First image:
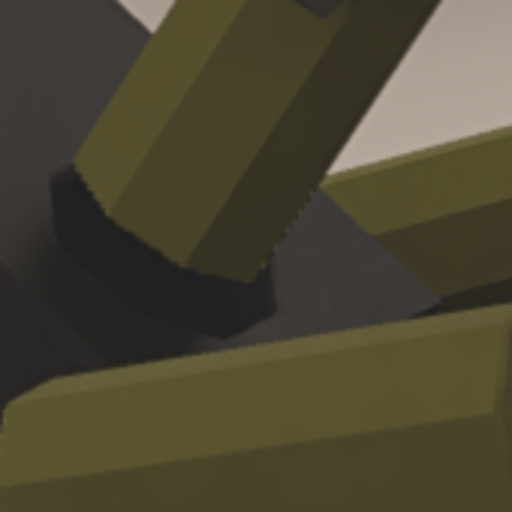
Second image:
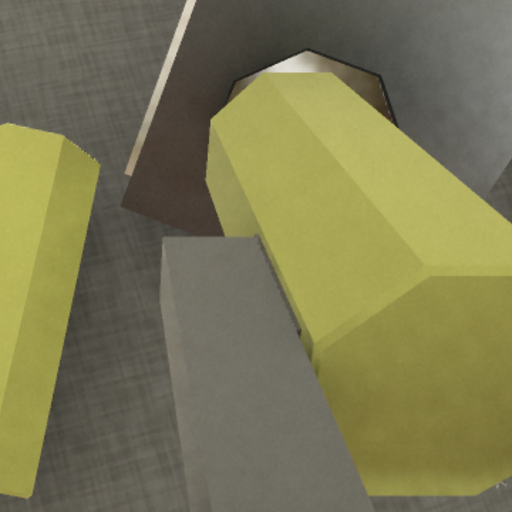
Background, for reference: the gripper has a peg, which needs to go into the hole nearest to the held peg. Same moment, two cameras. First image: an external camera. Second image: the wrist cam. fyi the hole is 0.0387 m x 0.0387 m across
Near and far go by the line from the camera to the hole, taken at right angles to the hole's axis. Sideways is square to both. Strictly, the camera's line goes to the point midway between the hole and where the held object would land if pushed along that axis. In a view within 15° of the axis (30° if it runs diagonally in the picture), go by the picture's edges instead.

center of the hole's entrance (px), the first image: [165, 242]
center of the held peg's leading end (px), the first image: [170, 212]
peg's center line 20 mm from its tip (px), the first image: [235, 112]
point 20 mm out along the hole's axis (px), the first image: [221, 151]
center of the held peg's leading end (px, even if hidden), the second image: [285, 149]
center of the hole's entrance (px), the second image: [301, 146]
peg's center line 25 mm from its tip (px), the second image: [317, 196]
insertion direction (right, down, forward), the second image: [0.20, -0.47, 0.86]
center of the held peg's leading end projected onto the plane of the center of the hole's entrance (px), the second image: [283, 138]
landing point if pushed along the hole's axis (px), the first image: [148, 248]

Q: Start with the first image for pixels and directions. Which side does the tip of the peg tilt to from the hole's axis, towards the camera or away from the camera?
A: towards

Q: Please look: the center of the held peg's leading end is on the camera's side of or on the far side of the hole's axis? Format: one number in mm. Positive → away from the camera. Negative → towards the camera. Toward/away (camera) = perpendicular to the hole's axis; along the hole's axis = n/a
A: -4.1

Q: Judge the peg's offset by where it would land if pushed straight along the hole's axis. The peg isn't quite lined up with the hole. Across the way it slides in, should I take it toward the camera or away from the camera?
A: away

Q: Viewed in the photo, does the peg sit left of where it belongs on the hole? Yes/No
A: Yes

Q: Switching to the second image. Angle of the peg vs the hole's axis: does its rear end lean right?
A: yes

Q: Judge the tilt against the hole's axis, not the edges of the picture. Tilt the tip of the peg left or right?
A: Right
